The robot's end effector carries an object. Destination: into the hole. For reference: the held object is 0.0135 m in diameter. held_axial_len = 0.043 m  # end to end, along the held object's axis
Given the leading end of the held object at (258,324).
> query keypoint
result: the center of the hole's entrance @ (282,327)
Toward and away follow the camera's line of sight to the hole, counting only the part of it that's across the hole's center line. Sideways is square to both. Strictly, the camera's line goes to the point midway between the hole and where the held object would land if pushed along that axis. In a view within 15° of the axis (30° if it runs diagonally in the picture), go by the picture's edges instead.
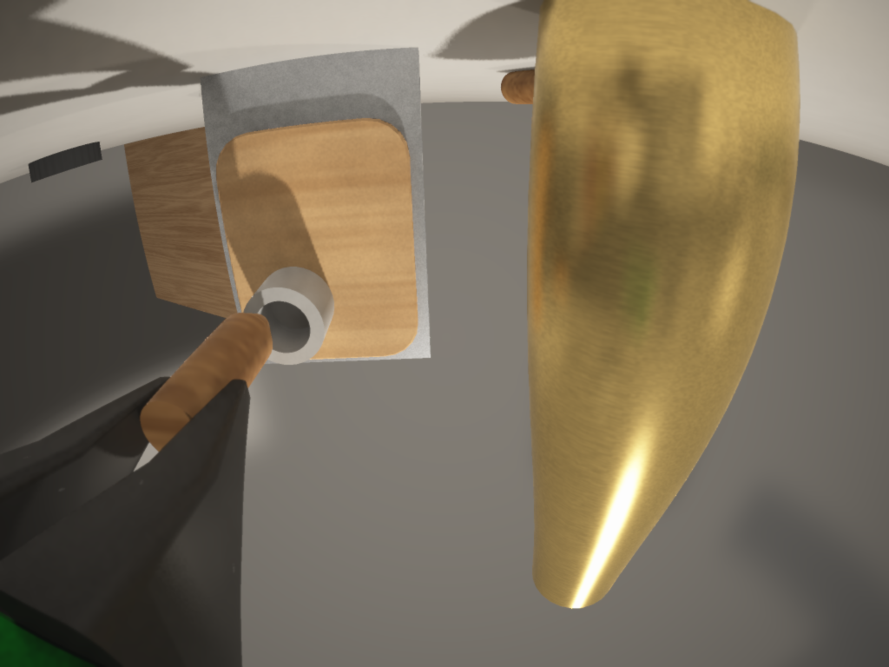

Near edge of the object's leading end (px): (263,315)
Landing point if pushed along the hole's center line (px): (260,321)
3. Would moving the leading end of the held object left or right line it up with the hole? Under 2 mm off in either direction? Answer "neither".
Right
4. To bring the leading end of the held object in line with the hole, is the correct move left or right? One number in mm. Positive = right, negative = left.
5.5
